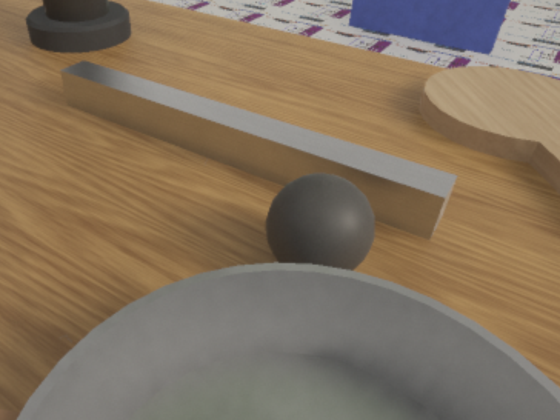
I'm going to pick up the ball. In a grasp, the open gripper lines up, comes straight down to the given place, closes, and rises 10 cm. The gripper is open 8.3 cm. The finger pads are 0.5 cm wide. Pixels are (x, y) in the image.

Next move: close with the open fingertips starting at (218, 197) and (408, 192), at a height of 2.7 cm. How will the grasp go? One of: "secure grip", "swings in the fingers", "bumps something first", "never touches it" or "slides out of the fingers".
slides out of the fingers
